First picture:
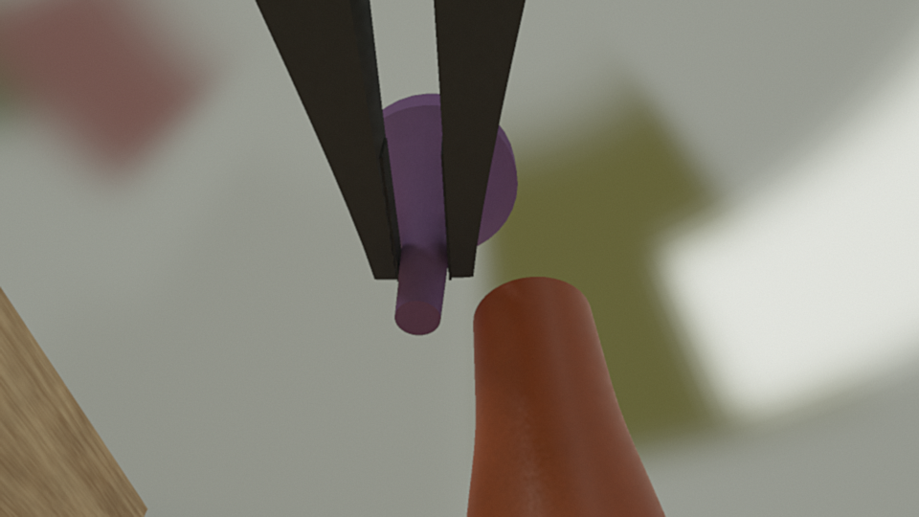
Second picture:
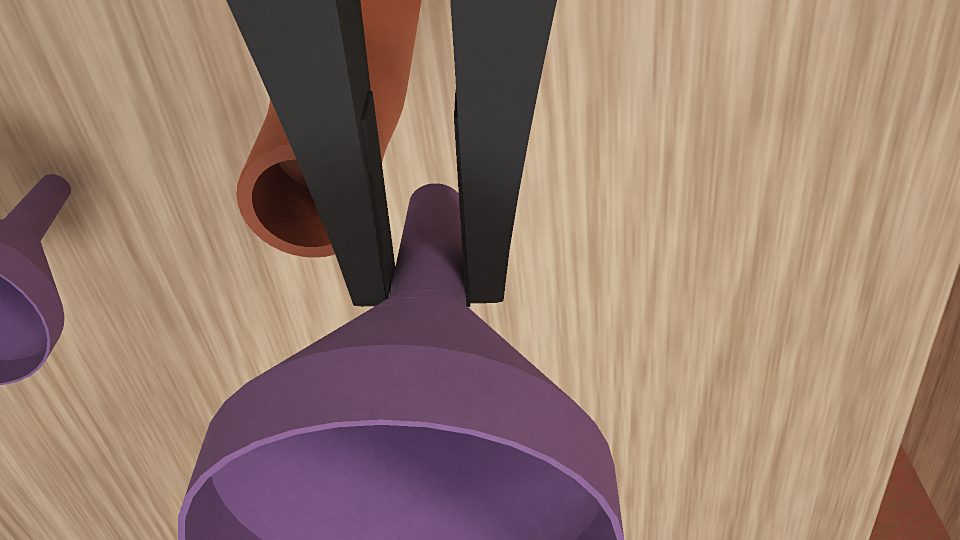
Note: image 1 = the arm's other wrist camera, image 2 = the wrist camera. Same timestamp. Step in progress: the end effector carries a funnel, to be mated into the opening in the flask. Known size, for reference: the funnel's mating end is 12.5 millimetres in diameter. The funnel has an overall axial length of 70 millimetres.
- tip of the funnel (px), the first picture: (417, 318)
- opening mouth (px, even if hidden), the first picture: (531, 320)
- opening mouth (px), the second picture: (304, 205)
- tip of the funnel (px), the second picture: (436, 206)
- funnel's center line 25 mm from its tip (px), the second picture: (427, 299)
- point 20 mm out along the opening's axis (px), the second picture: (284, 272)
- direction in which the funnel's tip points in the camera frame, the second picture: [0.01, -0.66, 0.75]
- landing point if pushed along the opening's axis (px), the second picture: (436, 201)
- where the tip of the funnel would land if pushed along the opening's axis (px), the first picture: (417, 323)
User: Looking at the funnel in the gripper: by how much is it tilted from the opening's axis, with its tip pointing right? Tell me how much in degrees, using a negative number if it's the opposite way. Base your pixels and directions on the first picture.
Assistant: -1.0
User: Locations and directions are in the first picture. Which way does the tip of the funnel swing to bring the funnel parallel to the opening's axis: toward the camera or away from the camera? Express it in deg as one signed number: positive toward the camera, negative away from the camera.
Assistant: -2.8
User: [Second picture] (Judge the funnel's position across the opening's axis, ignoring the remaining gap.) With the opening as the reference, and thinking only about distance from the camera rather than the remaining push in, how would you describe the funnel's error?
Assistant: Closer to the camera than the target
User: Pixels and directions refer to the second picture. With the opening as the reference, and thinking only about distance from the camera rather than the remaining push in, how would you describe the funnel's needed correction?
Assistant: Further from the camera
